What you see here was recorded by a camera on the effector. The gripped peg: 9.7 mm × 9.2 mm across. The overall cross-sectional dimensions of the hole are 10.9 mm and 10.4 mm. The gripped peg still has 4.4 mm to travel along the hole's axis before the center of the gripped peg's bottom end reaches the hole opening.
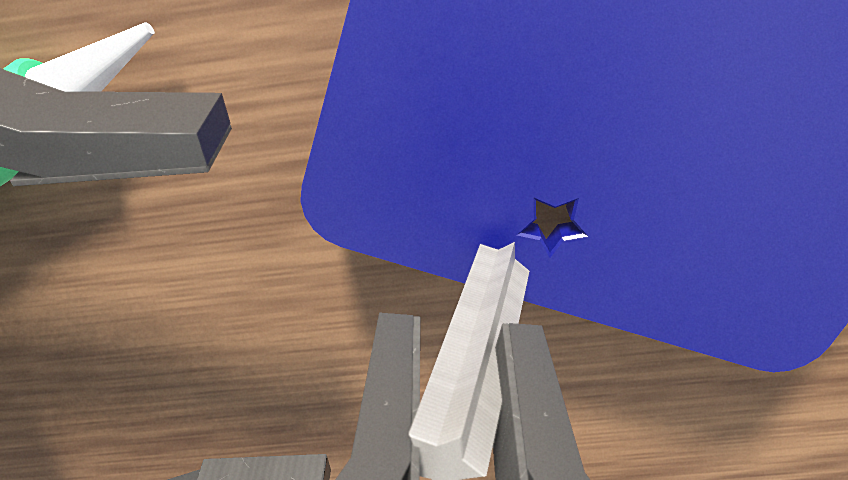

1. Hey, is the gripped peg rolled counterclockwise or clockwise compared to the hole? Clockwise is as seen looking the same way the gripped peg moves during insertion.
Counterclockwise

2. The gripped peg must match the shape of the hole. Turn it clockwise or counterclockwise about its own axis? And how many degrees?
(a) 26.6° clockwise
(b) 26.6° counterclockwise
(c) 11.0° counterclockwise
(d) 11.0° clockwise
d

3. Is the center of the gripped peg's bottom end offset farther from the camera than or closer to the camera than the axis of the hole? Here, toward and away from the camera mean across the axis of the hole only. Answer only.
Farther

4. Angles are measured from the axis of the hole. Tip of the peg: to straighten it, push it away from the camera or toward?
Toward

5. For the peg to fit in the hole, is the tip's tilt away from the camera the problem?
Yes

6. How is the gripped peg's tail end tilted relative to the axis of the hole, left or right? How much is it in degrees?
Left, 11.0°

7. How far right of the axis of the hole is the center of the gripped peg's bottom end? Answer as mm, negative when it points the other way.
-10.4

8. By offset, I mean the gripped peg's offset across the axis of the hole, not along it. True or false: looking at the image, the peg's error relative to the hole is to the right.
False

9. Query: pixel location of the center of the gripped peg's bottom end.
(500,263)

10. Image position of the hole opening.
(553,225)

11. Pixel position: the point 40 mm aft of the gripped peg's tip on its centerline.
(456,413)

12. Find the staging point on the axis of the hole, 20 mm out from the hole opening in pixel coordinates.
(572,286)

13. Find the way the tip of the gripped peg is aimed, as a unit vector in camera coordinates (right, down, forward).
[0.24, -0.43, 0.87]

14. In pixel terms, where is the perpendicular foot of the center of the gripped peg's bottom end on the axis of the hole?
(556,237)

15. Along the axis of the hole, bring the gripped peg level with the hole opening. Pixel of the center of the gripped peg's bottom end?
(498,251)
